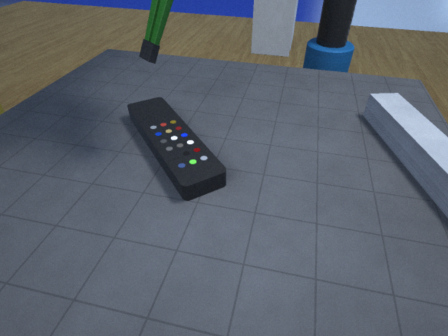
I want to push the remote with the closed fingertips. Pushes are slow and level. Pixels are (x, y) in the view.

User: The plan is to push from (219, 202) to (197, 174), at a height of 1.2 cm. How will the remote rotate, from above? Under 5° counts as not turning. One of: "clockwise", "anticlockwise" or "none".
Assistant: none
